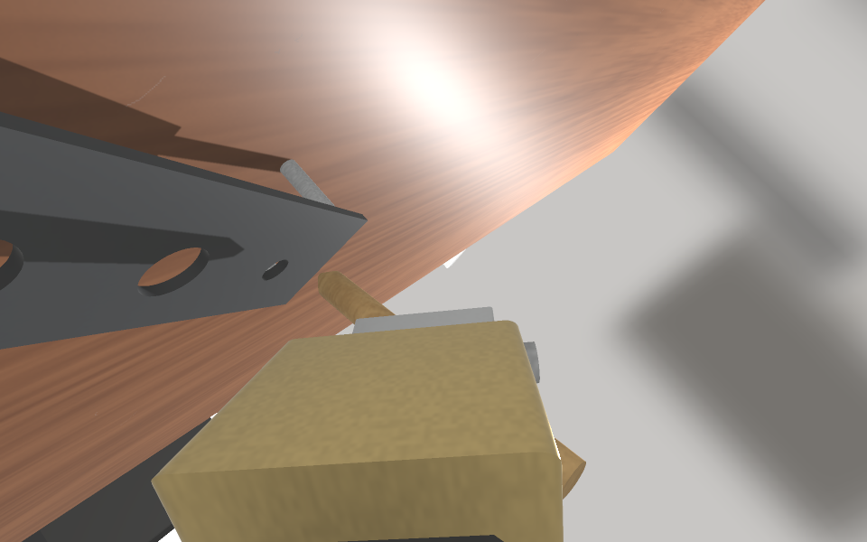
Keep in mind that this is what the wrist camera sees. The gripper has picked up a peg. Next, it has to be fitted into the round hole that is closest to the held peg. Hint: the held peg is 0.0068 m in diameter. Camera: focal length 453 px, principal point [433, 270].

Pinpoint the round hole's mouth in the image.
[275, 270]

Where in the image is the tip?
[321, 276]

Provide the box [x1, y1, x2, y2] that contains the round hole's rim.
[262, 259, 288, 280]

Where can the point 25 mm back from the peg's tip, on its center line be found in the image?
[389, 331]

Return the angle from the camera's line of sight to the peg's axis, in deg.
42.8

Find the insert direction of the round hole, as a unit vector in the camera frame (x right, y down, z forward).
[-0.66, -0.73, 0.14]

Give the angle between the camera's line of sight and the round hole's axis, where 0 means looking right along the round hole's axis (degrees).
69.1

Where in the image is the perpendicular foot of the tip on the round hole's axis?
[299, 299]

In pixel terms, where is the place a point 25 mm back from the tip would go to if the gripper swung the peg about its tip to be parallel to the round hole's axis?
[392, 359]

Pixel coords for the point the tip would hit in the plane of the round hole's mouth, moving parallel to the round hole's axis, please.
[296, 247]

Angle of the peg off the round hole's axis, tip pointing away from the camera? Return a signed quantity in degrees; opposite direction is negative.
31.0

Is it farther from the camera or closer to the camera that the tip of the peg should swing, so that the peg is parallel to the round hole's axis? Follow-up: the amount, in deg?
31.0° closer

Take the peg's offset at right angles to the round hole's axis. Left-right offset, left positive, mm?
-7 mm

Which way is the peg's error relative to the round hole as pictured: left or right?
Right

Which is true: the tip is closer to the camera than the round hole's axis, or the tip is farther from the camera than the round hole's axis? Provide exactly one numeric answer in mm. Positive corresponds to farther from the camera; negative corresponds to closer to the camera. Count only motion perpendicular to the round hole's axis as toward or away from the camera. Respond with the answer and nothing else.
-3

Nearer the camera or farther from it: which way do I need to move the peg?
Farther from it.
